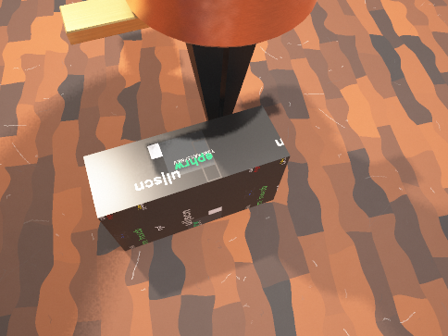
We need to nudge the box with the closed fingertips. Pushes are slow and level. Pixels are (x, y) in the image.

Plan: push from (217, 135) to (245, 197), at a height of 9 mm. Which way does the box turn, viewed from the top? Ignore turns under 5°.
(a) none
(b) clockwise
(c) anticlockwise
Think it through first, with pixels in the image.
In the image, it goes mostly down.
The center of mass is at (190, 181). Projected to the push's height, it's at (192, 194).
The push's line passes right of the center of mass.
Pushing down, right of the center of mass, turns it clockwise.
Answer: b
